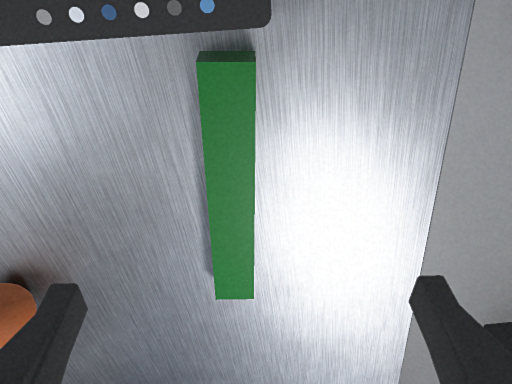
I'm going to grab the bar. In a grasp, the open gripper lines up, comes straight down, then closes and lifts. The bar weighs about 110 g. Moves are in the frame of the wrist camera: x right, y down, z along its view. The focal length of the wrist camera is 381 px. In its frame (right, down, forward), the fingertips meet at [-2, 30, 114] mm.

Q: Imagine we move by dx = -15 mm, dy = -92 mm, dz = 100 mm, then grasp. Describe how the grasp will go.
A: It's held firmly, and lifts cleanly.

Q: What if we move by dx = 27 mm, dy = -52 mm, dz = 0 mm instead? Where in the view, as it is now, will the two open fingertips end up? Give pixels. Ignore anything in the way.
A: [174, 119] and [500, 115]

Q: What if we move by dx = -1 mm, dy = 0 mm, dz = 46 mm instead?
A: [130, 266] and [363, 261]
